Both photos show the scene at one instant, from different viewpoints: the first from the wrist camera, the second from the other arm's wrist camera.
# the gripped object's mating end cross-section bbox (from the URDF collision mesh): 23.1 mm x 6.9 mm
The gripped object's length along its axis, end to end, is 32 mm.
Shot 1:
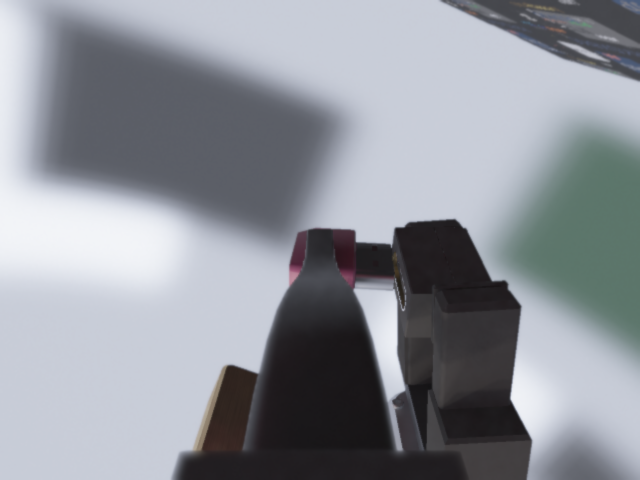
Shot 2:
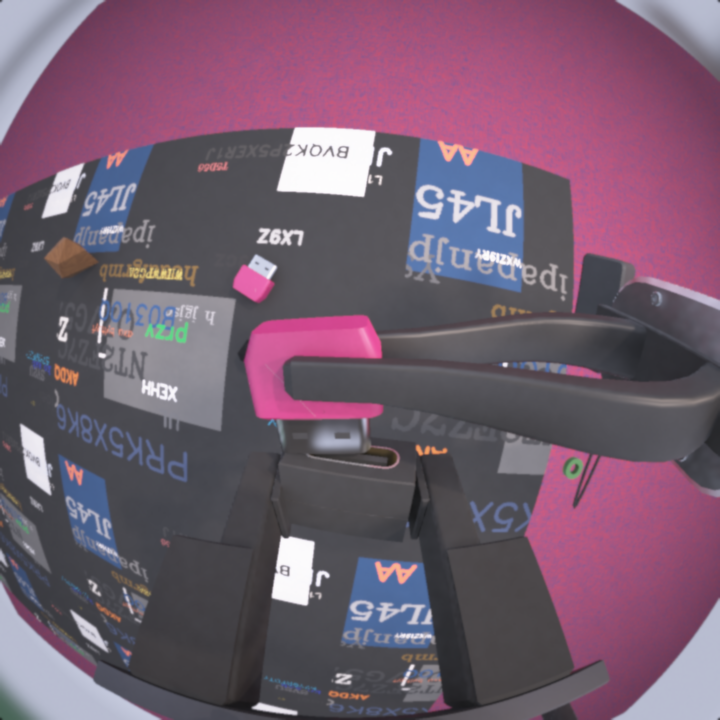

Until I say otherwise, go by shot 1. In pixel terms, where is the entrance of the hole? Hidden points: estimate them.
(398, 278)
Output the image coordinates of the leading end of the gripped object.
(392, 266)
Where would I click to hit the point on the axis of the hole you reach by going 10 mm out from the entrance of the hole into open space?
(366, 278)
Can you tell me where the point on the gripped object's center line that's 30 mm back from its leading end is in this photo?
(299, 261)
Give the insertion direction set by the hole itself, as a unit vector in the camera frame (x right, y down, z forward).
[1.00, 0.00, 0.02]
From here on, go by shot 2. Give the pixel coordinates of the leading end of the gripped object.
(325, 446)
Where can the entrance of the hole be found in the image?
(351, 453)
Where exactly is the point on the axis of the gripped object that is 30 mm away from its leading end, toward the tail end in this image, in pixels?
(311, 332)
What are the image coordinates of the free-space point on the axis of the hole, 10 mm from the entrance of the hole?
(352, 420)
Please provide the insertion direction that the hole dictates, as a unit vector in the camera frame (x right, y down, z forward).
[-0.04, 0.92, 0.38]
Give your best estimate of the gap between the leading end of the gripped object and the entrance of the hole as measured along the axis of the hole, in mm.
1.2 mm
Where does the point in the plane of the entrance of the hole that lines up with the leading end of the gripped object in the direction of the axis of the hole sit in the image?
(325, 449)
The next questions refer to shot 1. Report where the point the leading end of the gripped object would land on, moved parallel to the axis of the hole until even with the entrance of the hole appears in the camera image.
(395, 266)
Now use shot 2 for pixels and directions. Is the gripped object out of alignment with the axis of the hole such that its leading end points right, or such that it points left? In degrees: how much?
Right, 5.2°
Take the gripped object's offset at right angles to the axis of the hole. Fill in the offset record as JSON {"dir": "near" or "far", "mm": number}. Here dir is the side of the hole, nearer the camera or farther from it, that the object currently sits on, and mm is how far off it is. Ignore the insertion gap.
{"dir": "far", "mm": 1.4}
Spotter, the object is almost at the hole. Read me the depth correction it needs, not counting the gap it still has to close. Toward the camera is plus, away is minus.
+1.4 mm
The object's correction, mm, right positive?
6.5 mm
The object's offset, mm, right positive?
-6.5 mm
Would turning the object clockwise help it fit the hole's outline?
Yes.
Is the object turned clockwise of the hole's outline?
No.
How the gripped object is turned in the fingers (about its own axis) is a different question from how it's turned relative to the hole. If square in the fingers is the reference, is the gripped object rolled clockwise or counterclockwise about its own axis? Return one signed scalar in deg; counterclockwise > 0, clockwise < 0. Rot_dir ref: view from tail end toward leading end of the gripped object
0.1
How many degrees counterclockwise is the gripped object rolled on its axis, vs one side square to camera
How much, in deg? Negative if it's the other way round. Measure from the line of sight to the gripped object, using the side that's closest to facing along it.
-12.1
